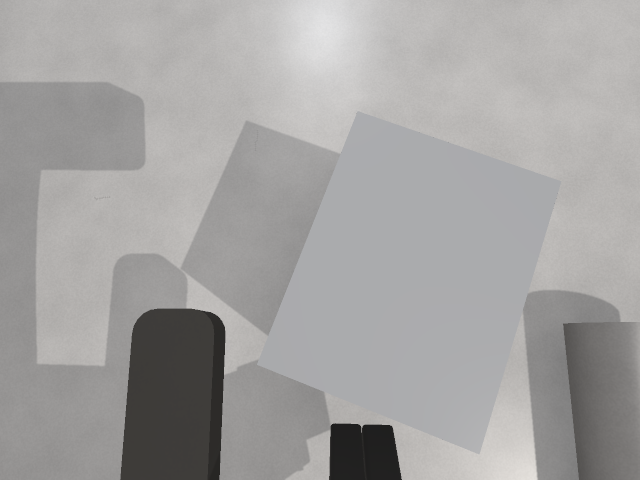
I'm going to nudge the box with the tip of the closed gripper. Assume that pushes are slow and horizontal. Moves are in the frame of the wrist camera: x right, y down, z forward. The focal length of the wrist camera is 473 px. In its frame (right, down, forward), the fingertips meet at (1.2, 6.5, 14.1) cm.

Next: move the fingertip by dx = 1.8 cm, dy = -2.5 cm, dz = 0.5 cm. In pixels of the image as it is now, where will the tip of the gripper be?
(416, 372)

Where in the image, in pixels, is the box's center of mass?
(390, 287)

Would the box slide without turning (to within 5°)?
No.

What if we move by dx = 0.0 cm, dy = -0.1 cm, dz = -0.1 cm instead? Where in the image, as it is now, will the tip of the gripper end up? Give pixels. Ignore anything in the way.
(360, 457)

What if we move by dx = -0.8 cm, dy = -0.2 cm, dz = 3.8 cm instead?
(329, 405)

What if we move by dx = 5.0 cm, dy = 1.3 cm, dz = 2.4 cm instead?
(497, 464)

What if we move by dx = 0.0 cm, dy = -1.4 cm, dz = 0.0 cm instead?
(360, 411)
